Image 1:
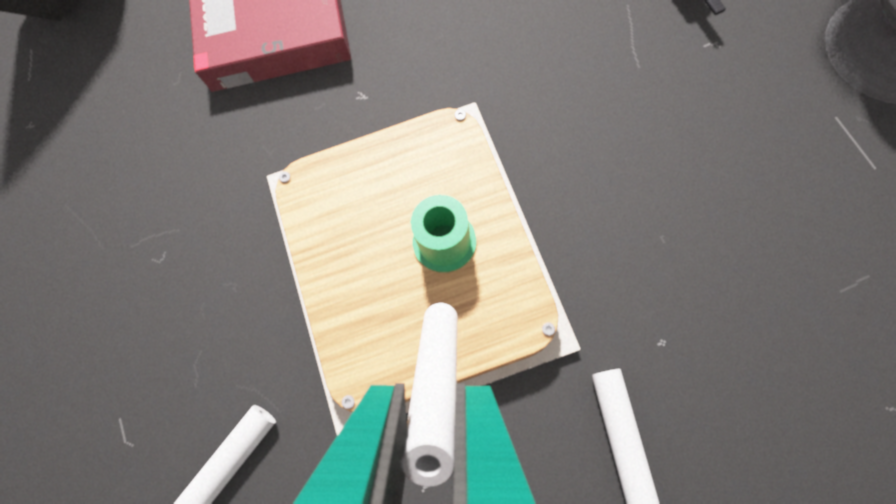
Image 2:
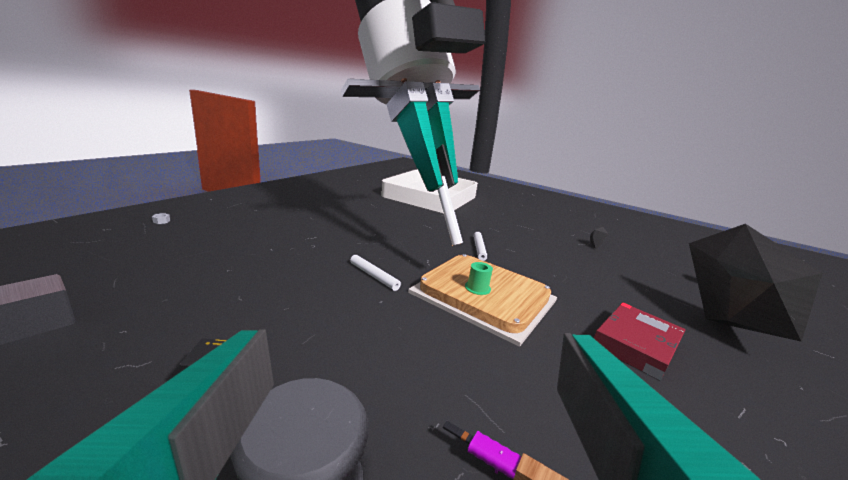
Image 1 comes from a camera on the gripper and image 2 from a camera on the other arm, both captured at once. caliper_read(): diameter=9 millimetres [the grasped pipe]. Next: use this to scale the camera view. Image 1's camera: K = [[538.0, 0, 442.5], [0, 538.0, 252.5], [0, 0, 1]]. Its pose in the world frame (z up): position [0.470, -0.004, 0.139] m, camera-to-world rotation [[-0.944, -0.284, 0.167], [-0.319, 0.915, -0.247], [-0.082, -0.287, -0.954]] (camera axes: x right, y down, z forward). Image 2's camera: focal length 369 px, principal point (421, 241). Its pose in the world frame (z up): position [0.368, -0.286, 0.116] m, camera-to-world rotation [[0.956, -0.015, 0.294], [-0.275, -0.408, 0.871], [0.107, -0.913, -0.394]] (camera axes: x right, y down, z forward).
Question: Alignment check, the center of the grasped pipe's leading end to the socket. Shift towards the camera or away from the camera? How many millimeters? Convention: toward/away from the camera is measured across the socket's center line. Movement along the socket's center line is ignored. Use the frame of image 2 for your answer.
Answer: 21 mm towards
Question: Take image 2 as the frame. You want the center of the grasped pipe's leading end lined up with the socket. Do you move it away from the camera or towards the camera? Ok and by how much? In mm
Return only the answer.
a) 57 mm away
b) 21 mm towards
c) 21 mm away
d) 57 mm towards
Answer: b
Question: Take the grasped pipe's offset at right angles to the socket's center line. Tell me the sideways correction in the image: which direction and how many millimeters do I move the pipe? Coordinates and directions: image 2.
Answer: Right, 23 mm
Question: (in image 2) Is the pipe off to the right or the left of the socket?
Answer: It's off to the left.
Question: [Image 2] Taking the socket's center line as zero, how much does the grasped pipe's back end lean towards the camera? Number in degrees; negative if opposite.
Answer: -24
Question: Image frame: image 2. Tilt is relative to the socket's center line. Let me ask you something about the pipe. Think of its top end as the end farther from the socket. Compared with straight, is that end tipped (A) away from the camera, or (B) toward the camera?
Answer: A
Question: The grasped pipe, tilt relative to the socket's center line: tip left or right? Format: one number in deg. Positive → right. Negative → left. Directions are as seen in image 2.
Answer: +25
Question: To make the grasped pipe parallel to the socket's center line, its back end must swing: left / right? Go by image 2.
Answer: Right
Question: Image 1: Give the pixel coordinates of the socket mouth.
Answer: (439, 221)
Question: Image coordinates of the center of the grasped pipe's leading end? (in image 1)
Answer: (440, 318)
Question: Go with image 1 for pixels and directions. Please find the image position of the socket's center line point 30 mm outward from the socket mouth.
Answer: (428, 179)
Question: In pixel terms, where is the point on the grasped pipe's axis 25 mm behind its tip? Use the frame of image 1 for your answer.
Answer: (436, 364)
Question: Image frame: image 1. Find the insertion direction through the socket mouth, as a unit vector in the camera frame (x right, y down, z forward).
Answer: [0.08, 0.29, 0.95]
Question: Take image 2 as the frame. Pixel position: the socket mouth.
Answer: (481, 266)
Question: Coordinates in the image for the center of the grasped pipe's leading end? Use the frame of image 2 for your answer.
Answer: (457, 243)
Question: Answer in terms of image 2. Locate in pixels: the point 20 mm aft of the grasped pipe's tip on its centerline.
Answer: (451, 221)
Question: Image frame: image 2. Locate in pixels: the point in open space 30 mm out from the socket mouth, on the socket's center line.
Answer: (488, 232)
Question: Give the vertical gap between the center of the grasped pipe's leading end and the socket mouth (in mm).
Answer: 7
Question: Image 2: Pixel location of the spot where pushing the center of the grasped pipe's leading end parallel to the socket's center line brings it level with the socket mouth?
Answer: (456, 251)
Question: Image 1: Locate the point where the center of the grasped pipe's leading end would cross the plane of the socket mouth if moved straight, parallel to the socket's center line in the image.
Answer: (443, 323)
